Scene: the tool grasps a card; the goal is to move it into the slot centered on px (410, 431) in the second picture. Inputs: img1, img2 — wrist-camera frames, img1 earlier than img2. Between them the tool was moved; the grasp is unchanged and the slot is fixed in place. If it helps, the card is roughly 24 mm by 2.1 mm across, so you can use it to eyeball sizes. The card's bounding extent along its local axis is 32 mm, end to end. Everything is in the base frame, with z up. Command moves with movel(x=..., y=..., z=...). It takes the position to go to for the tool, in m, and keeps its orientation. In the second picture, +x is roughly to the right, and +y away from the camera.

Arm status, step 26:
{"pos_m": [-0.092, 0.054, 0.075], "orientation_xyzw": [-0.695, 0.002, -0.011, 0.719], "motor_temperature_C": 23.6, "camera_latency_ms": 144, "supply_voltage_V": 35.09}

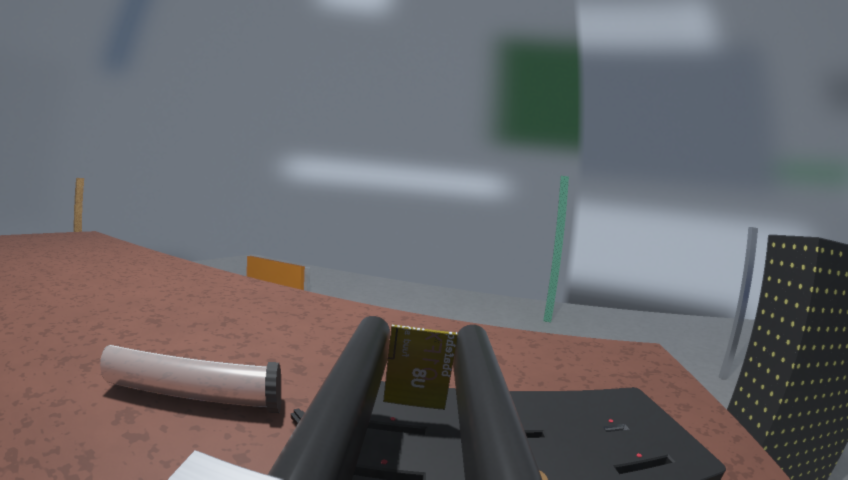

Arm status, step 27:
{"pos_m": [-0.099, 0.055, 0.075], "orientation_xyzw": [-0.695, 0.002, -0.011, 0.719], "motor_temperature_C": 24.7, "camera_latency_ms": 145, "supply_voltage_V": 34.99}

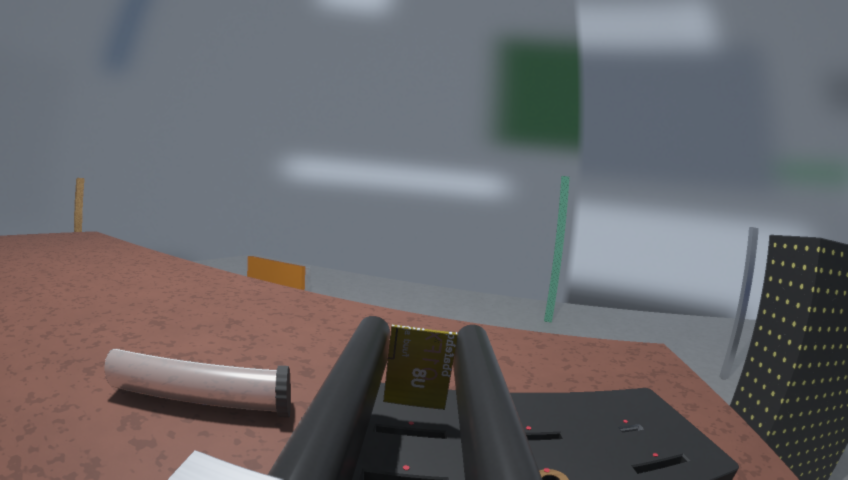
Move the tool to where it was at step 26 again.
movel(x=-0.092, y=0.054, z=0.075)
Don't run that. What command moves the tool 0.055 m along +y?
movel(x=-0.099, y=0.110, z=0.075)
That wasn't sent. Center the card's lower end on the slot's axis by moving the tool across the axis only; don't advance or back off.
movel(x=-0.100, y=0.047, z=0.075)
